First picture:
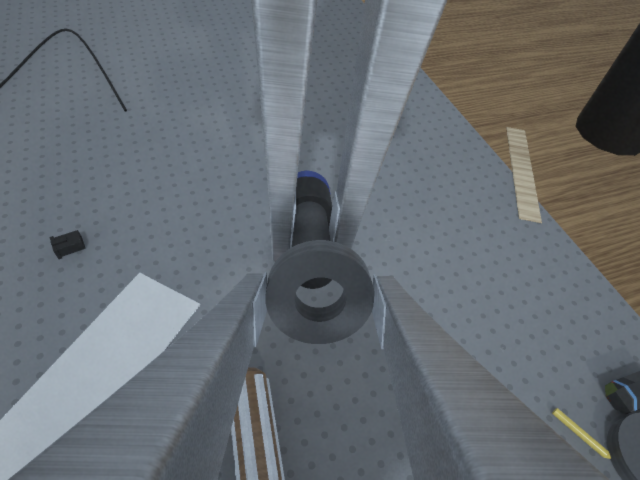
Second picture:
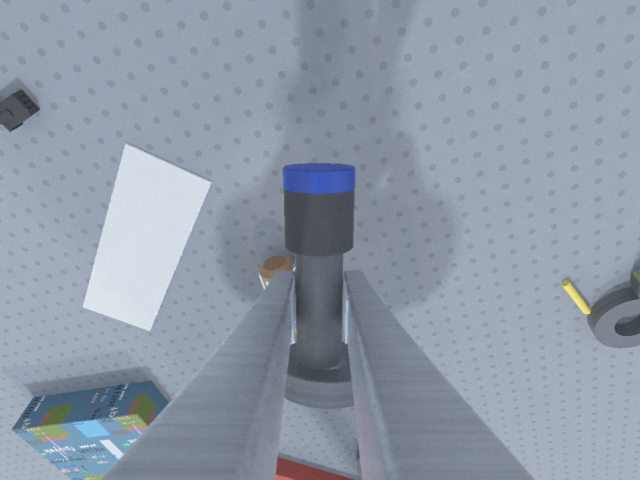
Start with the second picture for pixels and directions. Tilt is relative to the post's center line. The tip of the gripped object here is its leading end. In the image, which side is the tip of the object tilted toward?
Right
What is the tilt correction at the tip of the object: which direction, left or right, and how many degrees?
Left, 2°
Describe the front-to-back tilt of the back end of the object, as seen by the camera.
Leaning toward the camera
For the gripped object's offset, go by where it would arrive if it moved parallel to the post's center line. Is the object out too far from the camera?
Yes
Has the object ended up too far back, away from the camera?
Yes
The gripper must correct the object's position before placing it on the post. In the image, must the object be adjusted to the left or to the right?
To the left
